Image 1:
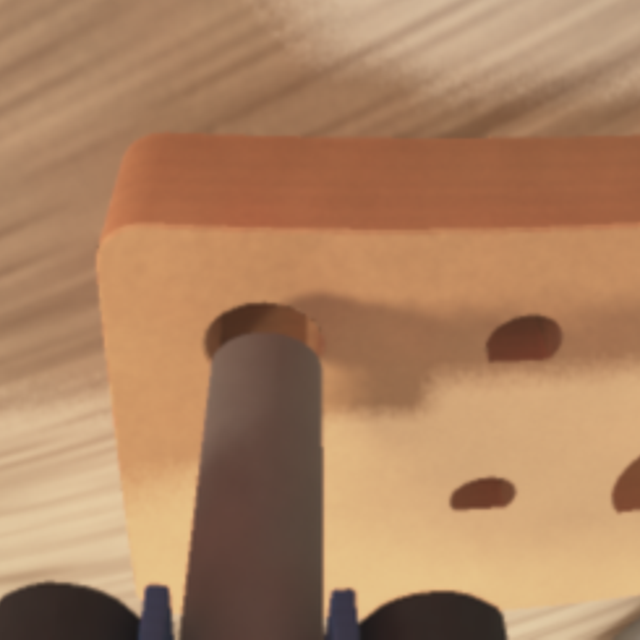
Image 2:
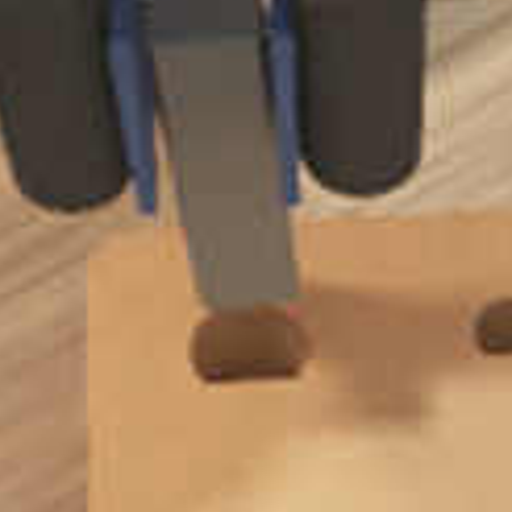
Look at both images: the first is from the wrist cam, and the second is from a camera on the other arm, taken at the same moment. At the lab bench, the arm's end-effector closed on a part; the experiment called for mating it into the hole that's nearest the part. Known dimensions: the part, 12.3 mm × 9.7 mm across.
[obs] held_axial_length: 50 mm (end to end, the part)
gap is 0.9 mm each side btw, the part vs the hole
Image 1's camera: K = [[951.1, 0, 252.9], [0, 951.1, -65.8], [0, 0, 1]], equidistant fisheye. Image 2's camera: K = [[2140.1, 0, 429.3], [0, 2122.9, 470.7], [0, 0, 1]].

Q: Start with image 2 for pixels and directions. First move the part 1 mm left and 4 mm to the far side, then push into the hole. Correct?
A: Not yet. That move goes the wrong way. Shift the part 1 mm left and 4 mm to the near side. Then slide it straight in.
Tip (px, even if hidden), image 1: (266,367)
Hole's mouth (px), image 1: (263,346)
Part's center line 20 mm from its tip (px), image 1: (258,509)
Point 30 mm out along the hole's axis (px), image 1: (257,550)
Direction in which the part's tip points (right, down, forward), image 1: [0.05, -0.33, 0.94]
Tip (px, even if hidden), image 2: (246,284)
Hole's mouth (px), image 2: (249,348)
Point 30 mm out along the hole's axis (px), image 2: (231,213)
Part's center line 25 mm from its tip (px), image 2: (227,164)
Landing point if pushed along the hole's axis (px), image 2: (251,317)
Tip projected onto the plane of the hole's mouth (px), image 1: (267,320)
